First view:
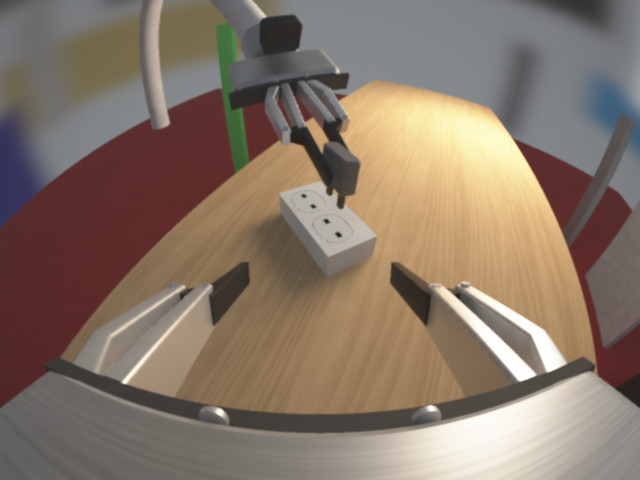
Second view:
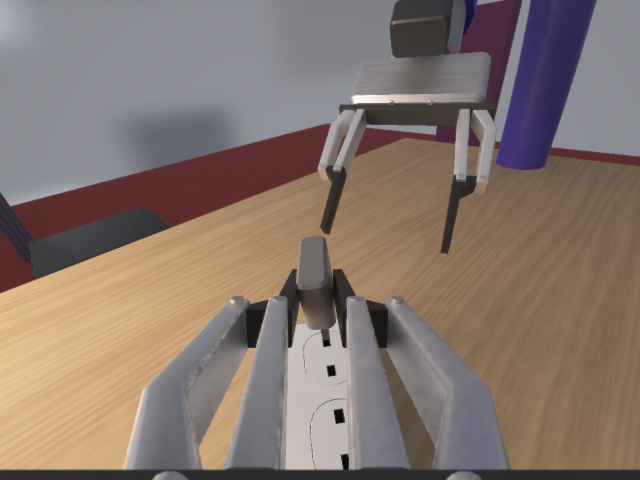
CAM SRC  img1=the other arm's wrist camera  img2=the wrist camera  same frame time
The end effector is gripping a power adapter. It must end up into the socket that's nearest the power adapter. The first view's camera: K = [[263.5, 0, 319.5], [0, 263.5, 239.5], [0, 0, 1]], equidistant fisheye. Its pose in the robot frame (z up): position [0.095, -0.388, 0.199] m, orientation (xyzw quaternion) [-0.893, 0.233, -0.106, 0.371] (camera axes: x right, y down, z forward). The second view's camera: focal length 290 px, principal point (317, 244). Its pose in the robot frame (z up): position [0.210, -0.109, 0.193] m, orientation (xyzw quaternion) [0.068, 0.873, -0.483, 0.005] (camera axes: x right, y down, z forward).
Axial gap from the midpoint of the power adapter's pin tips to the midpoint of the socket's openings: 32.4 mm
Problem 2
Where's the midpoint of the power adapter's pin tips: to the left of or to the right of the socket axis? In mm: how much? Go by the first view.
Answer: 0.1 mm right
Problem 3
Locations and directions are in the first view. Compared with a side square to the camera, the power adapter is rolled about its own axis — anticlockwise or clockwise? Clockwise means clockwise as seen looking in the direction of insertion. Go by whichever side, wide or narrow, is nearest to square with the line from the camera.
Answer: Anticlockwise
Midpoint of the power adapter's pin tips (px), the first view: (334, 200)
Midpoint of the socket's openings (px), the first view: (332, 227)
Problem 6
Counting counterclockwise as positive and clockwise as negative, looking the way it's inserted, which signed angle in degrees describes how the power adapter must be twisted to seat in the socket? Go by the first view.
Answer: 7°
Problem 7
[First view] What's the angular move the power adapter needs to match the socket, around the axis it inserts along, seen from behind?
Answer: 7 degrees counterclockwise
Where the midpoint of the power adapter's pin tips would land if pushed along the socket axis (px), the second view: (328, 355)
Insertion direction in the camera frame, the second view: [0.07, 0.84, 0.53]
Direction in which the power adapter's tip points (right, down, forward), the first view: [-0.09, 0.75, 0.66]
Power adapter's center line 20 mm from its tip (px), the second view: (320, 296)
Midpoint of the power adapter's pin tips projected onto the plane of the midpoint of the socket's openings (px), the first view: (332, 227)
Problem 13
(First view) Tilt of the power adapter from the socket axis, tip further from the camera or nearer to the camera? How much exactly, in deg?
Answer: 4° nearer
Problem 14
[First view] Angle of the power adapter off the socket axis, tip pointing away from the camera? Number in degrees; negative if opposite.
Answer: -4
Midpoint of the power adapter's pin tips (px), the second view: (325, 320)
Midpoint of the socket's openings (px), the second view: (328, 355)
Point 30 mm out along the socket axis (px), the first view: (334, 202)
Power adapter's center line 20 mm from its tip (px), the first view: (337, 181)
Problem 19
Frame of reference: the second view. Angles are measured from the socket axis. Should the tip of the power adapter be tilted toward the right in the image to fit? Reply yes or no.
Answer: no
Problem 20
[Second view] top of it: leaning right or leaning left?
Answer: left
